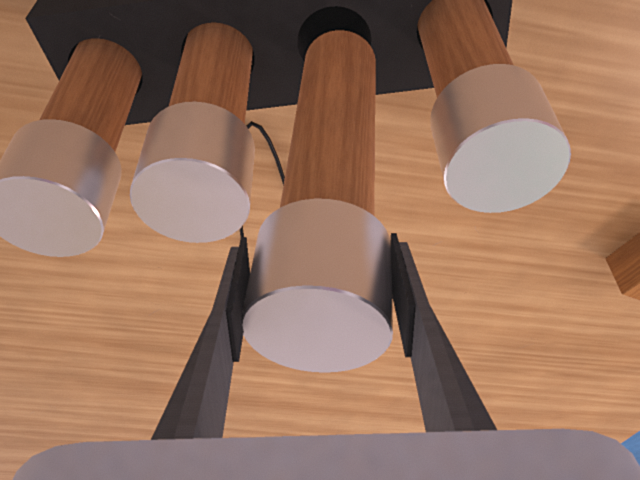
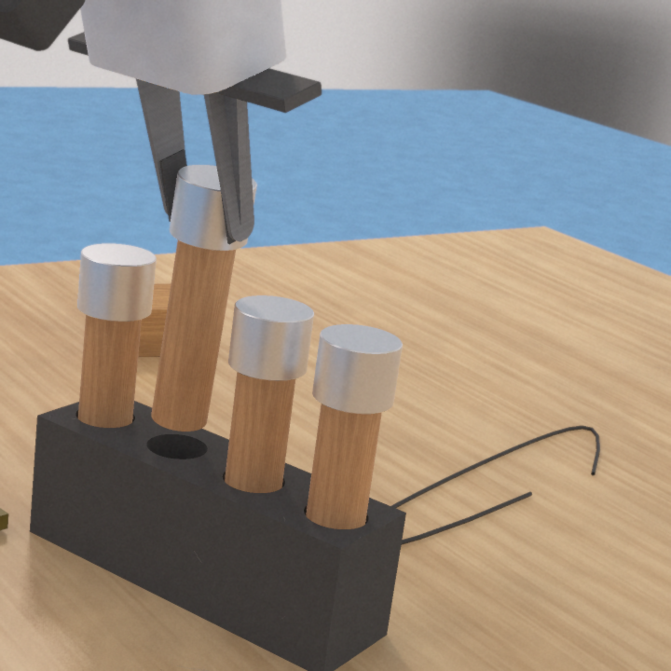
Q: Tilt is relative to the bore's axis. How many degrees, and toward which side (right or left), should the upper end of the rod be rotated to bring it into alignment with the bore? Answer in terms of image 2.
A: 3° to the left
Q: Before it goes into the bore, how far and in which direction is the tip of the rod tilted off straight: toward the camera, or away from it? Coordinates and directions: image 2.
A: 4° away from the camera
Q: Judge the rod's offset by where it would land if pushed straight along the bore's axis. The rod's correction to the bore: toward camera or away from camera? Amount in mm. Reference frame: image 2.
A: Toward camera, 2 mm.
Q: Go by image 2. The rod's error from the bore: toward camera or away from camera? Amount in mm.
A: Away from camera, 2 mm.
